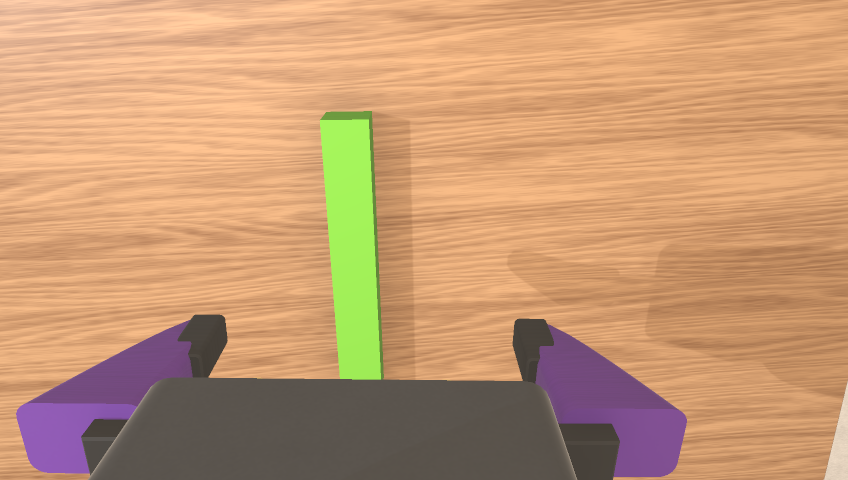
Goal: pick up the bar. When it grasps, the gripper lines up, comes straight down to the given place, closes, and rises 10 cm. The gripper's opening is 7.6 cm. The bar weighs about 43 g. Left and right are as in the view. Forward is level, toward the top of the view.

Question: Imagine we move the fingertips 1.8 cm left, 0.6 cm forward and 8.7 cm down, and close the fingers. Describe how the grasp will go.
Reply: The fingers miss it, and close on air.

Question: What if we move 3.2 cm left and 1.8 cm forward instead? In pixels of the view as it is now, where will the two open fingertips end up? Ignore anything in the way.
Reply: (92, 266) and (394, 270)

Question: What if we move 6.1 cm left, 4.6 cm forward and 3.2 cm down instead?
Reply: (22, 130) and (292, 136)

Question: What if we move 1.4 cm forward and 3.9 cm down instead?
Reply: (257, 228) and (496, 232)

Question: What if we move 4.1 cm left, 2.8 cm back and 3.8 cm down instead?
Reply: (147, 343) and (371, 346)
